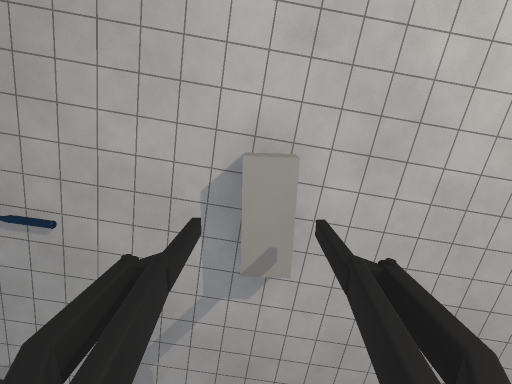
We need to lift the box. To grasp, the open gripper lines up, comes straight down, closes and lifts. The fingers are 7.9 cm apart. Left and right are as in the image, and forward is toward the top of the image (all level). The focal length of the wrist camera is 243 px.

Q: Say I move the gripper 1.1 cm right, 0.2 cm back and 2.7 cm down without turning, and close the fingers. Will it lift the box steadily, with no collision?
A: Yes
